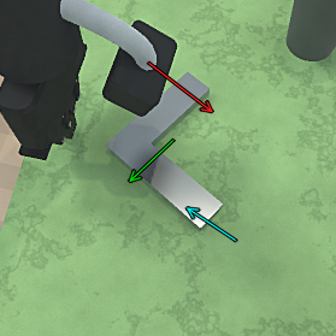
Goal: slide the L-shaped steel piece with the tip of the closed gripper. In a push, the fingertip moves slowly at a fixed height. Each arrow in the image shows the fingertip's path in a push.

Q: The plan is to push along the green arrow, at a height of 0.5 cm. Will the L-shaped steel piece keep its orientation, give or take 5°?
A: Yes.
